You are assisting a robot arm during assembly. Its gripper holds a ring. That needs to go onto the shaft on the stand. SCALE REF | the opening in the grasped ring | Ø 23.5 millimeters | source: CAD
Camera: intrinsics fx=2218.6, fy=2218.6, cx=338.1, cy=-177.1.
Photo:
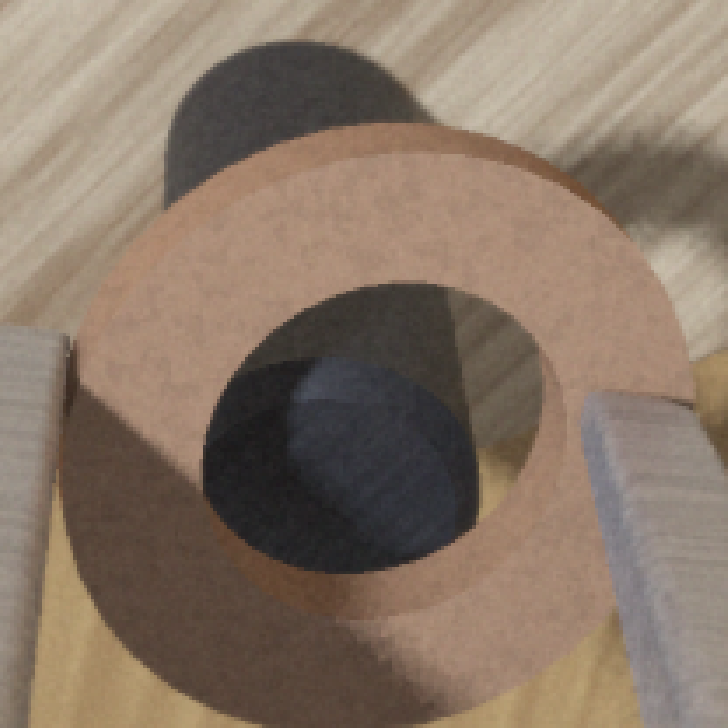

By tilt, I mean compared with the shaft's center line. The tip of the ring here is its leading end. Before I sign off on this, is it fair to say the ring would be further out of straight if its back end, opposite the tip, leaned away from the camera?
No
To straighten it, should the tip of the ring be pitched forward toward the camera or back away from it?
The tip should be pitched forward toward the camera.
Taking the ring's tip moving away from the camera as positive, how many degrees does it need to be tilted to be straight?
-4°
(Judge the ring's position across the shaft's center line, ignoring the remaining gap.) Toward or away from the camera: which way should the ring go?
Away from the camera
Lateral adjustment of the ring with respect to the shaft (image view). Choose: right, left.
Left
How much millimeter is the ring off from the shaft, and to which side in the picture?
4.0 mm to the right
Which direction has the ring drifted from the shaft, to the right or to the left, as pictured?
It has drifted to the right.
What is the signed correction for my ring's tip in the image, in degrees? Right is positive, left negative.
9°
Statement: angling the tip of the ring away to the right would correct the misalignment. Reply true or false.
true
